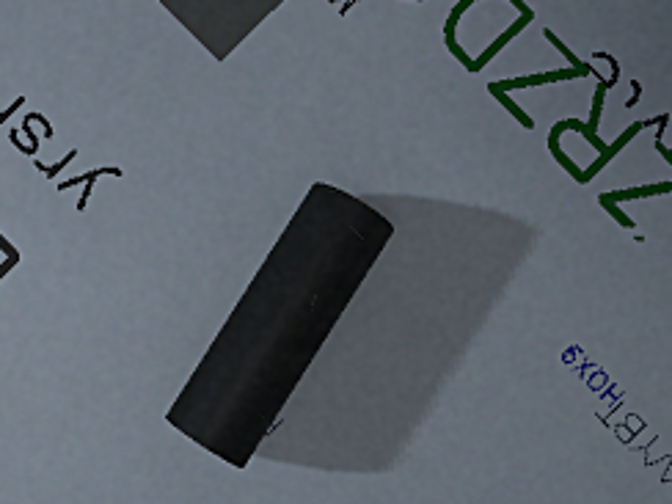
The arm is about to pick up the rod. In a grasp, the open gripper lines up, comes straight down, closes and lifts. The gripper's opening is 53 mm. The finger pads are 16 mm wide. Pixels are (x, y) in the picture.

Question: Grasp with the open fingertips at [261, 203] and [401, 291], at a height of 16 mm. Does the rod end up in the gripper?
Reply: Yes
